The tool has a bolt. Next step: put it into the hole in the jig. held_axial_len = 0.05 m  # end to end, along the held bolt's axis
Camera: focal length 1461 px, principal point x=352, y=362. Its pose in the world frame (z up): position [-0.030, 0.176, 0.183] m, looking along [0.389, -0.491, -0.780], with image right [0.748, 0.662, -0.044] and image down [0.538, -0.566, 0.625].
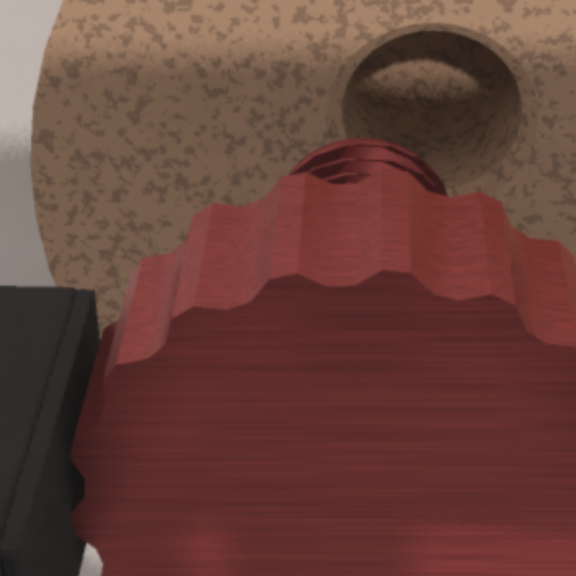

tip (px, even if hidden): x=363, y=214
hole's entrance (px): x=431, y=121
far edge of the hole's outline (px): x=427, y=198
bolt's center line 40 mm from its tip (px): x=358, y=442
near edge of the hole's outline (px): x=436, y=37
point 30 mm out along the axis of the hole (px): x=431, y=273
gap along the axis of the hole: 11.1 mm
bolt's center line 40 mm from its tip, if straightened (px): x=345, y=459
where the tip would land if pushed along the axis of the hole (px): x=366, y=161
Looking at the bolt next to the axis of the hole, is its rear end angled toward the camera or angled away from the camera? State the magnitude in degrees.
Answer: toward, 3°
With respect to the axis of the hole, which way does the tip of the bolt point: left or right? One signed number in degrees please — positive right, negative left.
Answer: -2
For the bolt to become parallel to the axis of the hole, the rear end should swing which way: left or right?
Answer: left
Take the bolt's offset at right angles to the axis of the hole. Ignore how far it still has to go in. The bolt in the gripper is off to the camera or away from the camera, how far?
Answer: Away from the camera, 5.7 mm.
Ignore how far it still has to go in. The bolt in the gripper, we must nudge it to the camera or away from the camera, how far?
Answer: To the camera, 5.7 mm.
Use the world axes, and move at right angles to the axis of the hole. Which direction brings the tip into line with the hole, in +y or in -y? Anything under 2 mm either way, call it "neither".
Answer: +y
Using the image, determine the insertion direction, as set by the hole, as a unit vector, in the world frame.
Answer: [0.00, 0.00, -1.00]
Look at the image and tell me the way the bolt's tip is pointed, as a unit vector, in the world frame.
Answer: [0.01, -0.06, -1.00]
